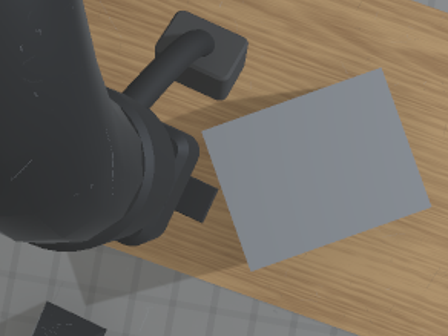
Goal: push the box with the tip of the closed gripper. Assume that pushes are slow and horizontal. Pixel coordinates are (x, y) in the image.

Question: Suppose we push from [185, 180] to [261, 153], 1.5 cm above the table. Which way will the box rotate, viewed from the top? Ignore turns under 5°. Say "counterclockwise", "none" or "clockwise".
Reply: clockwise
